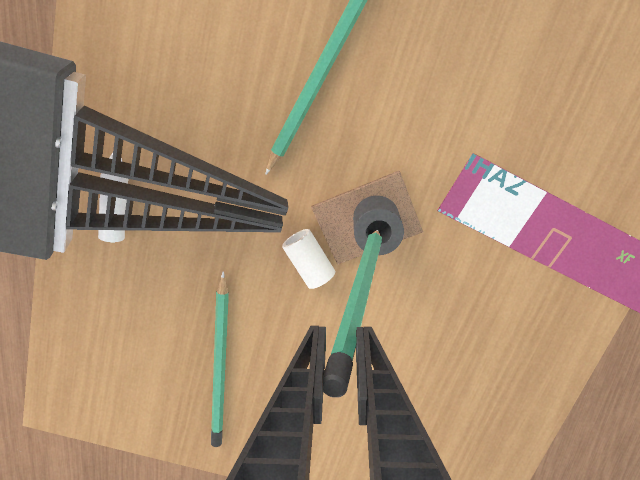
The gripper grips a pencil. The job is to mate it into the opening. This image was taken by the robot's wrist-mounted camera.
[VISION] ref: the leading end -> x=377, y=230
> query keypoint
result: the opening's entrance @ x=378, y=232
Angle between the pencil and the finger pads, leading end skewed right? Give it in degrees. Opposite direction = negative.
9
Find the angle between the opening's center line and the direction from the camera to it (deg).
21°
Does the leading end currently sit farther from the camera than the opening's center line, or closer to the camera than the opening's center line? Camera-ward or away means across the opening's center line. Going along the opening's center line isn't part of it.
closer
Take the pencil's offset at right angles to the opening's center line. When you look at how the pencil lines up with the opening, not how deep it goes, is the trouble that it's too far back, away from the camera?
No
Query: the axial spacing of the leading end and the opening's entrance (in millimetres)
2 mm
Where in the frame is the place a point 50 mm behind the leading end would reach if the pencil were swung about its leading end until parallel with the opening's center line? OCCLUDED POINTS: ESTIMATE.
x=384, y=267
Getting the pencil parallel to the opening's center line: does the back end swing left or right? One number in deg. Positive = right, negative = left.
9
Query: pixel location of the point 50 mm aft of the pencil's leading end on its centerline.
x=367, y=265
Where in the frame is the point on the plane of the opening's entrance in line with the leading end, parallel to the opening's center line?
x=377, y=229
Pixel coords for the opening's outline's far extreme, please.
x=381, y=244
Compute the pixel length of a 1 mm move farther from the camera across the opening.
1.7
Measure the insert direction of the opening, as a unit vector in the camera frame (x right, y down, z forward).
[0.04, -0.36, 0.93]
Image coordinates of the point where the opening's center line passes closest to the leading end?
x=379, y=234
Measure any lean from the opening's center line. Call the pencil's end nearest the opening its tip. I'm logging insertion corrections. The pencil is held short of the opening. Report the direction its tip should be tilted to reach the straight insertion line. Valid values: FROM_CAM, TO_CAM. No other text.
TO_CAM
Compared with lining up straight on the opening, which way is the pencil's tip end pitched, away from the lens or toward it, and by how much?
Away from the lens, 2°
